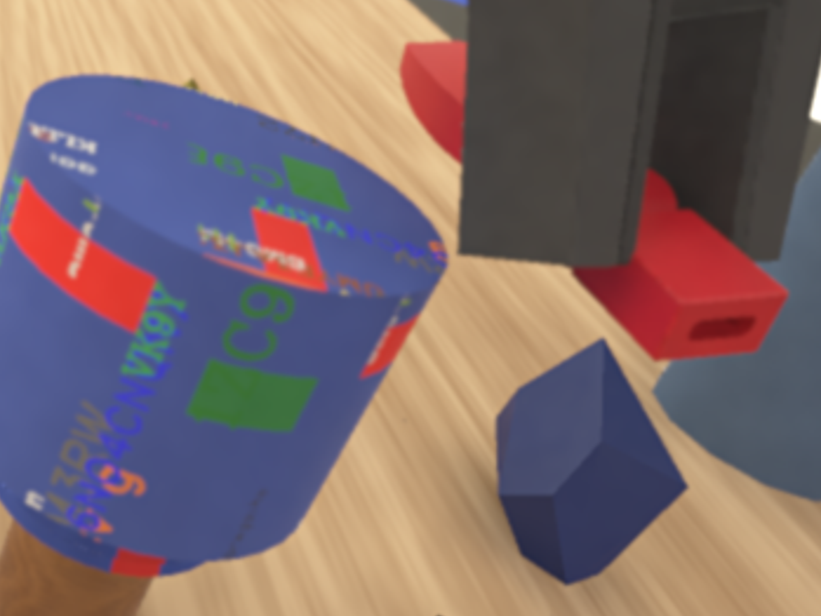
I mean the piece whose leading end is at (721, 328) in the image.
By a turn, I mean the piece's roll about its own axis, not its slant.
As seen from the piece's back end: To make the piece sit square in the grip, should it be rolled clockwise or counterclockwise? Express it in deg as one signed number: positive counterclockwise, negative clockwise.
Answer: 9

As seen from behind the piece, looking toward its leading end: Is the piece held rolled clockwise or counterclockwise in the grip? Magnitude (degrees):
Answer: 9 degrees clockwise

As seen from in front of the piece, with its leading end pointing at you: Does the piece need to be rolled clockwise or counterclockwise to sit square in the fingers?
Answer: clockwise

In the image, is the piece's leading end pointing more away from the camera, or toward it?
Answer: toward

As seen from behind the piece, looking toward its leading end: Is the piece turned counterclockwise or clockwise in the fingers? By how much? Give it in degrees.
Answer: 9 degrees clockwise
